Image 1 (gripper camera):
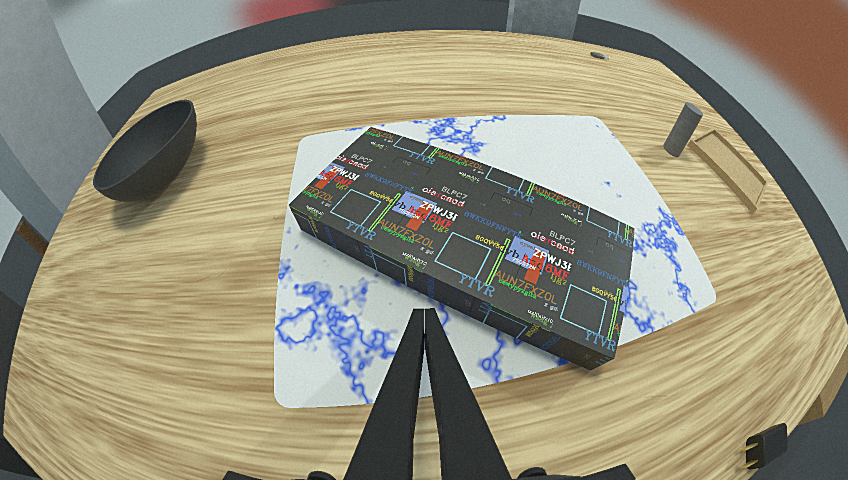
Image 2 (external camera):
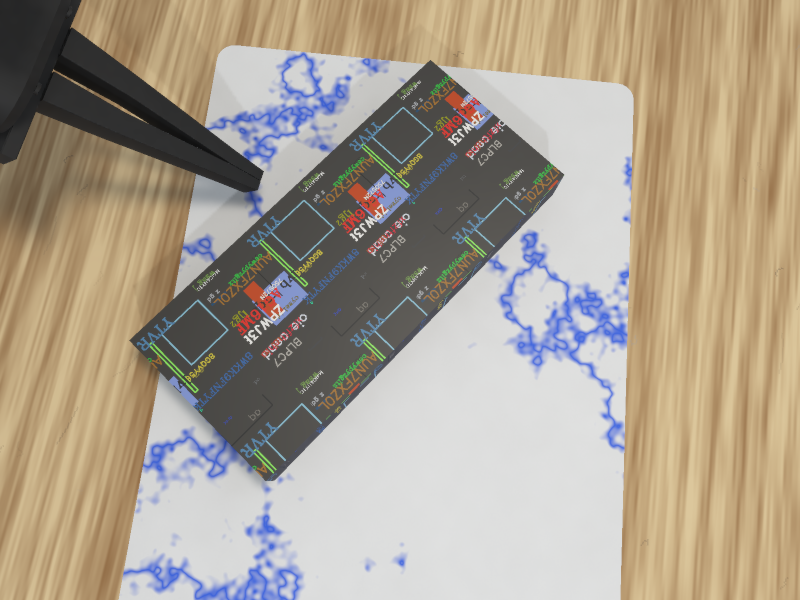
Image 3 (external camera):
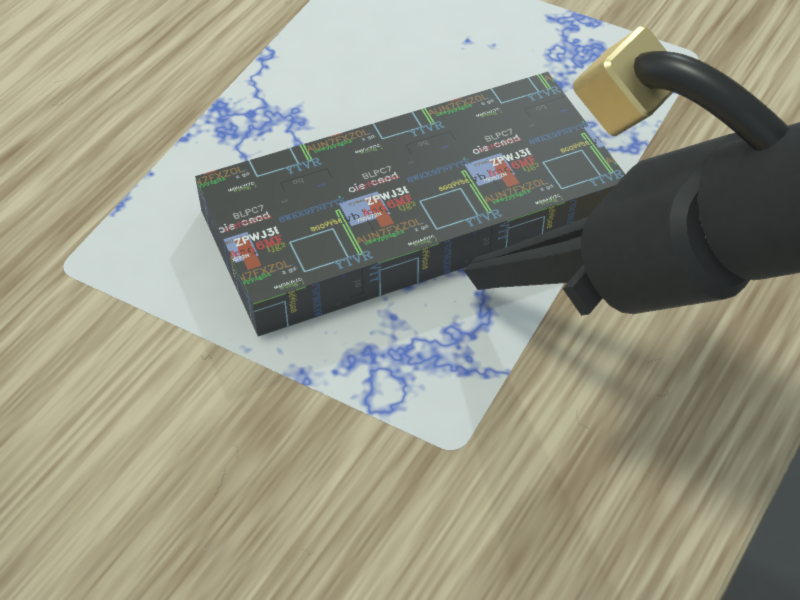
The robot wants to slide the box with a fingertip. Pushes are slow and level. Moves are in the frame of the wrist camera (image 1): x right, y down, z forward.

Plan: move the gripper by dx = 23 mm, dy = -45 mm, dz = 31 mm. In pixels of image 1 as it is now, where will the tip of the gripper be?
(464, 230)

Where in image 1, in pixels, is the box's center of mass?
(467, 227)

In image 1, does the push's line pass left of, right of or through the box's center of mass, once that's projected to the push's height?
Through it

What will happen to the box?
It slides along with almost no turn.

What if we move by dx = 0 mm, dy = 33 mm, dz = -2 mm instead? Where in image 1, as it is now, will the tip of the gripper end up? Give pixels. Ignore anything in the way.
(424, 381)
